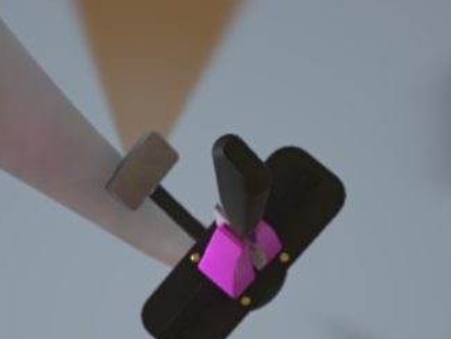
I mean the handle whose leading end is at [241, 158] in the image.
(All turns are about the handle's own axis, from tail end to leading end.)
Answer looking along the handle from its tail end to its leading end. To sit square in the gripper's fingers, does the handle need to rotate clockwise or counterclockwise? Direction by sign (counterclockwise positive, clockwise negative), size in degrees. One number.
-7

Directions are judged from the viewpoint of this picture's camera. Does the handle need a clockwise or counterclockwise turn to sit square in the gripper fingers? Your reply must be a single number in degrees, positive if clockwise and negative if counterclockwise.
-7

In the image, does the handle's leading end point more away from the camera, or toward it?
Toward

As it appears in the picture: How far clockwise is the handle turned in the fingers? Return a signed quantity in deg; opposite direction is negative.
7

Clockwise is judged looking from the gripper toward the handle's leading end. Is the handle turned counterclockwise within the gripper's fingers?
Yes
